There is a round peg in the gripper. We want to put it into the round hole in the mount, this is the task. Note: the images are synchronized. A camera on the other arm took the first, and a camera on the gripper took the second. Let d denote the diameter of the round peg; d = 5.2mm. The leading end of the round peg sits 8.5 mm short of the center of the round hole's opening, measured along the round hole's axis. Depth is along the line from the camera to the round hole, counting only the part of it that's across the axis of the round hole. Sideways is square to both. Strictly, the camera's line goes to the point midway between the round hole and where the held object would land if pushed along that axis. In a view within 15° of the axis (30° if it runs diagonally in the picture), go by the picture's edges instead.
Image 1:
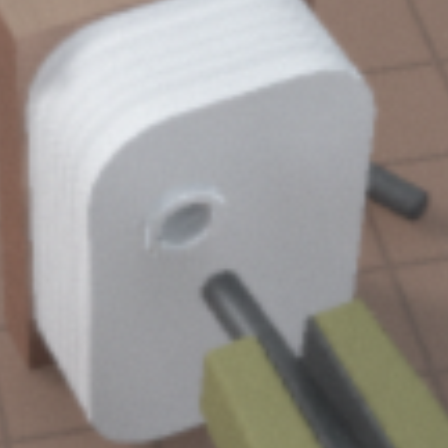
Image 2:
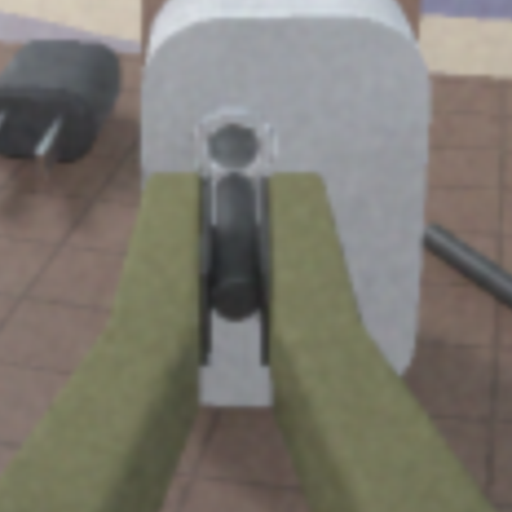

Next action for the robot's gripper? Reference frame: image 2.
Swing the round peg's back end 5.7° further from the camera, pivoting on its leading end. Shift the round peg 2 mm nearer to the camera. Then guide it straight in.
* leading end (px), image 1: (218, 285)
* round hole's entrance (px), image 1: (187, 226)
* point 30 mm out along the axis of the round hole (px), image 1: (302, 405)
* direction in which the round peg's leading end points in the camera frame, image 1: [-0.36, -0.59, 0.73]
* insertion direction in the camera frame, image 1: [-0.37, -0.66, 0.66]
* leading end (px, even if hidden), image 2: (234, 190)
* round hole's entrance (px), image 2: (233, 149)
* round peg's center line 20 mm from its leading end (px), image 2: (235, 252)
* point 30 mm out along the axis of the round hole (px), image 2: (234, 259)
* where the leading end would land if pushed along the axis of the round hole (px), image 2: (234, 162)
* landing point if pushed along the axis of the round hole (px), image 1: (187, 237)
